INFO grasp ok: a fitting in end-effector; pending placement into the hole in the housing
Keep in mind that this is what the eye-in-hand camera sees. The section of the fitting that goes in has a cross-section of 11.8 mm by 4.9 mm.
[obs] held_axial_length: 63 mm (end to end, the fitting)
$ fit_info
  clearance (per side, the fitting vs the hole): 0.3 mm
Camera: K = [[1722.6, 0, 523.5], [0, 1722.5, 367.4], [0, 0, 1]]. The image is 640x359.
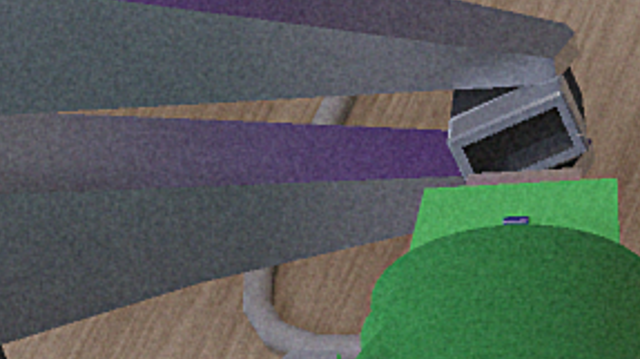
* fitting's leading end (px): (526, 191)
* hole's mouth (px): (518, 146)
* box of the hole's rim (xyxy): [461, 106, 574, 186]
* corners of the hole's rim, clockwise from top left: (461, 147), (556, 106), (574, 146), (480, 186)
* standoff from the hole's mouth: 29.0 mm
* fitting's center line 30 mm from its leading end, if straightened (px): (528, 303)
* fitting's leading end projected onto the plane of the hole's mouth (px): (524, 111)
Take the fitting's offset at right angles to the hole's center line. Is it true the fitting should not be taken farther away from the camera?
No
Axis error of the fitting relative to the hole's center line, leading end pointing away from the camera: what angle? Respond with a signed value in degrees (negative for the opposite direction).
-1
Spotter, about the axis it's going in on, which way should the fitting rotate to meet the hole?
Counterclockwise
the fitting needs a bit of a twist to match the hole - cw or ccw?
ccw
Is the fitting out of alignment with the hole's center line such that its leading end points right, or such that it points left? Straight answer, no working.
right
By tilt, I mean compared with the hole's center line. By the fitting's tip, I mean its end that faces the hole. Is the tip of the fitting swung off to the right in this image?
Yes.
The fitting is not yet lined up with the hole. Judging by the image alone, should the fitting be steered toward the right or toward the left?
Toward the left
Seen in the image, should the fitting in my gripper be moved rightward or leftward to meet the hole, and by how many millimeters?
Leftward, 0.9 mm
